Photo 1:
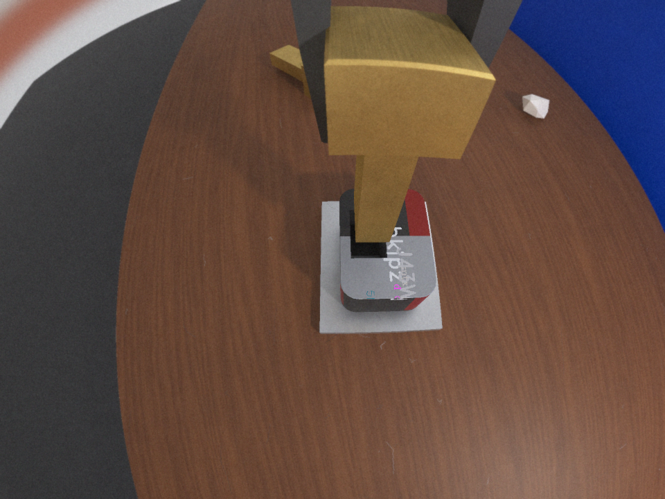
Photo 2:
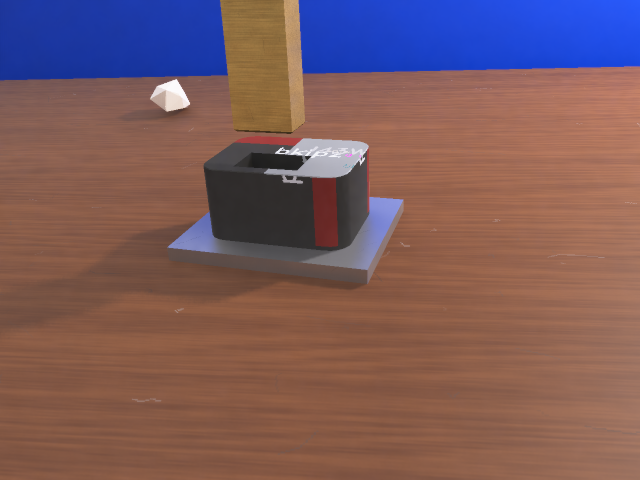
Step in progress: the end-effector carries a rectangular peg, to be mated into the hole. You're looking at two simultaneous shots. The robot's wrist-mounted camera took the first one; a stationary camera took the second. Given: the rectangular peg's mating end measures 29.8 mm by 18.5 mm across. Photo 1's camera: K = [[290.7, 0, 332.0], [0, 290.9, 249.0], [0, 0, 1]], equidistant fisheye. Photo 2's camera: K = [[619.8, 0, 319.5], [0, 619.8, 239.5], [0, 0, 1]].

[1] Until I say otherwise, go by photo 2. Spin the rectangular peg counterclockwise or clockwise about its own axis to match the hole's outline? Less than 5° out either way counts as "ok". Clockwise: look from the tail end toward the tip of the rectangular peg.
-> ok
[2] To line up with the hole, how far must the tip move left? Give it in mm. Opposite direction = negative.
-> -0.2
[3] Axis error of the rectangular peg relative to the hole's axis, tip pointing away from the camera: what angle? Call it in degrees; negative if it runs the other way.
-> 0
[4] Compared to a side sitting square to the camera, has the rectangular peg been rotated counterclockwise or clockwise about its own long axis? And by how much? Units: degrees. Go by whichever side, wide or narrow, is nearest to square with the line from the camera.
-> 23° clockwise
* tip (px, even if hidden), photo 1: (370, 219)
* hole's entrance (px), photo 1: (367, 233)
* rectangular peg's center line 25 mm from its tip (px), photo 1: (375, 194)
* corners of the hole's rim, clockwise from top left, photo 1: (349, 210), (383, 210), (387, 257), (350, 258)
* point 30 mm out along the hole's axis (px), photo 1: (372, 207)
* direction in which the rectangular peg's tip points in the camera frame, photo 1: [0.02, 0.40, 0.92]
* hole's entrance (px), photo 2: (273, 161)
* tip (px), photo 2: (270, 128)
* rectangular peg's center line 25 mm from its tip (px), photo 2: (265, 75)
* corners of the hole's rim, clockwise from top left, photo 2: (233, 166), (251, 152), (311, 156), (297, 170)
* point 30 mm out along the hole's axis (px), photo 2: (268, 100)
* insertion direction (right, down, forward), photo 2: [0.05, 0.90, 0.44]
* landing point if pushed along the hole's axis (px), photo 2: (272, 160)
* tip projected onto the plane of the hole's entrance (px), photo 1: (368, 232)
